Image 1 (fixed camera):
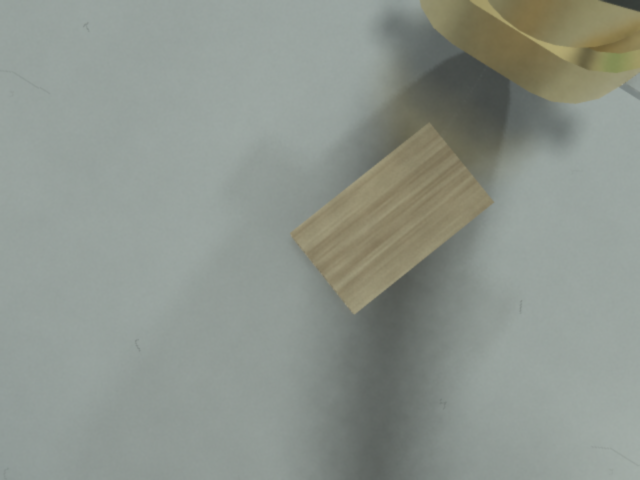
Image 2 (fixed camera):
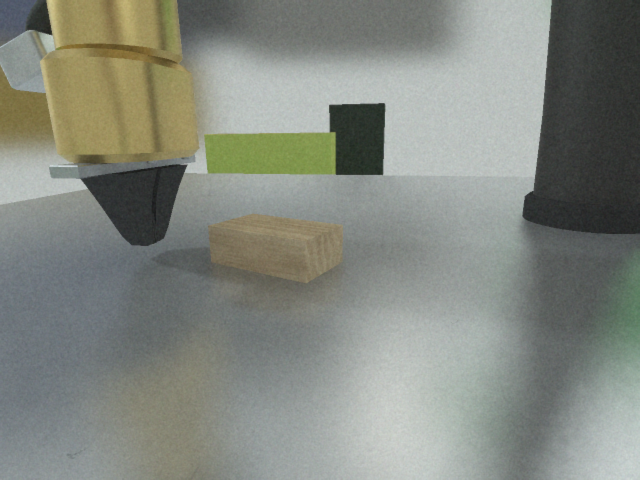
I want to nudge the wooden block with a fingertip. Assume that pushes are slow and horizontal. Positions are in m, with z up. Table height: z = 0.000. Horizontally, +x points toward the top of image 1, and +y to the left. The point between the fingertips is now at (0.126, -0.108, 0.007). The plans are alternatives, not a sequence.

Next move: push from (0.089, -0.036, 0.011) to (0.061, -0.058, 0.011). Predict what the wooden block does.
It slides along with almost no turn.

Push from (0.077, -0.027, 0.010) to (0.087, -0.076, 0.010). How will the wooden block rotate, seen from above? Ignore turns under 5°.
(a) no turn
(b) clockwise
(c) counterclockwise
b

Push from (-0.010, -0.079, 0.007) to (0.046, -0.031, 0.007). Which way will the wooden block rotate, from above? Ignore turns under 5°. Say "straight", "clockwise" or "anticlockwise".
clockwise

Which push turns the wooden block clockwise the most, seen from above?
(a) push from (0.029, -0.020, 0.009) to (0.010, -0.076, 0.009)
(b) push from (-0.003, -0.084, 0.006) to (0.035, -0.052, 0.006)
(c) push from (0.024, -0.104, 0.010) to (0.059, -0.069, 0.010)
(b)

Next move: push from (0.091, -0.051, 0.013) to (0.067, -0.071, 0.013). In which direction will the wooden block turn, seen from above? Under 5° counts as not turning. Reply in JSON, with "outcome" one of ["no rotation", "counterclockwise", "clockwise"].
{"outcome": "clockwise"}

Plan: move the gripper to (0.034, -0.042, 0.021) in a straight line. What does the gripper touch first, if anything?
The wooden block
